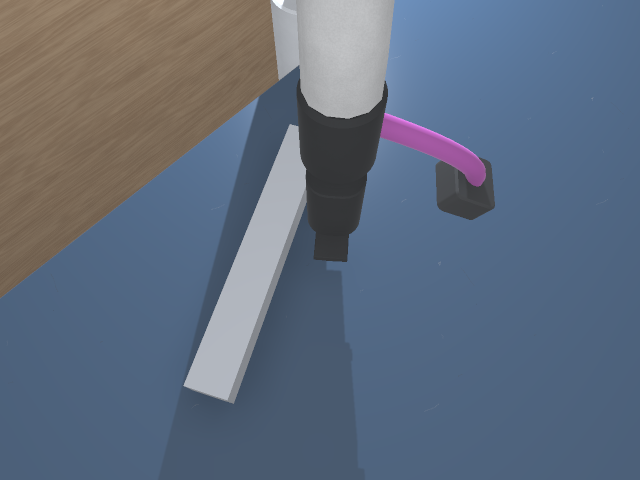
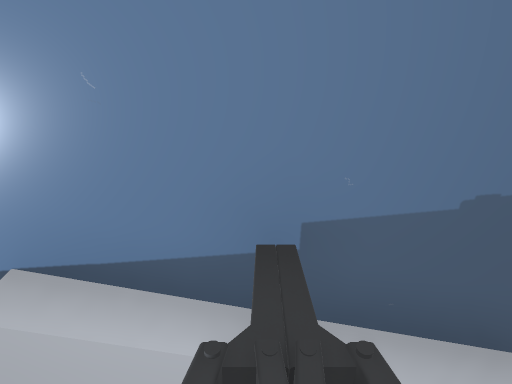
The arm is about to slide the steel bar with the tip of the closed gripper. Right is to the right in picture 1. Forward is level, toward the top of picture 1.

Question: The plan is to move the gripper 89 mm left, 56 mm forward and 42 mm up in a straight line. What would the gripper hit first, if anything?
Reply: The steel bar
